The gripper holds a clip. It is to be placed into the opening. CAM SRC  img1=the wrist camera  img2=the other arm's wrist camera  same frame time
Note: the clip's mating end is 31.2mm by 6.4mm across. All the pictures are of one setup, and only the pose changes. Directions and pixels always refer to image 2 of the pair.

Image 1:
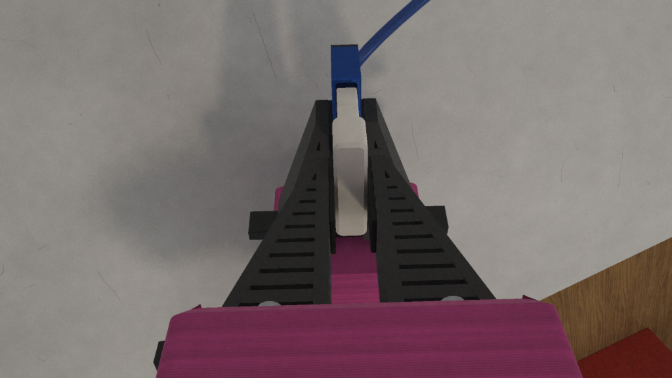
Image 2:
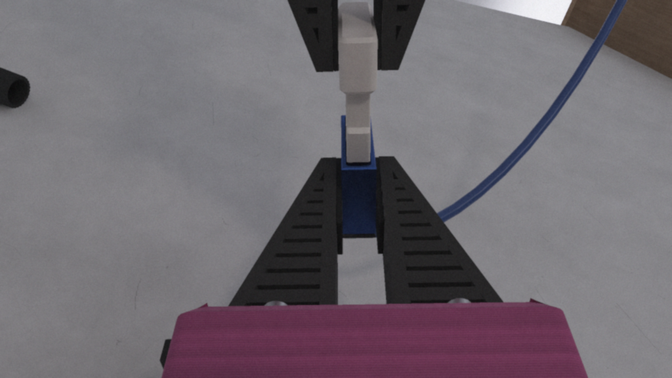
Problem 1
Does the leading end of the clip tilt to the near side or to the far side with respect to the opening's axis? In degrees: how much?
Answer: 0°
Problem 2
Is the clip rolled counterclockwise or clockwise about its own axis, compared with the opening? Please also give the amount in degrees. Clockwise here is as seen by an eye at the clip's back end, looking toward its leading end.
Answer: 0°
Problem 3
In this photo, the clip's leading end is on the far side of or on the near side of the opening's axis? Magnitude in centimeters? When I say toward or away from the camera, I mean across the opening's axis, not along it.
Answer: 0.00 cm
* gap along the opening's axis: 0.02 cm

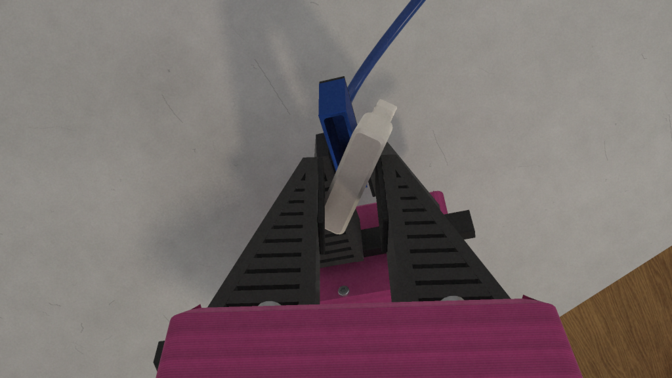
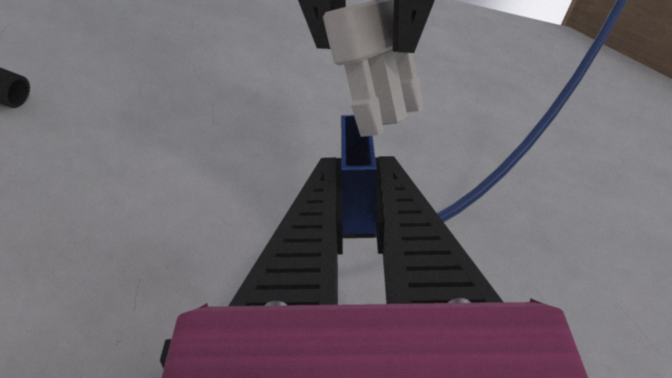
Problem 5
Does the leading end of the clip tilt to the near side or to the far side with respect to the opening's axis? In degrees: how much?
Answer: near side, 14°
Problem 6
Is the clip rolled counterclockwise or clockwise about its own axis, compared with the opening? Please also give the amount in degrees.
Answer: clockwise, 33°
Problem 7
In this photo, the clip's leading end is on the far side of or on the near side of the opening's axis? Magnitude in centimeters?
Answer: far side, 0.64 cm
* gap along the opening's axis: 0.25 cm
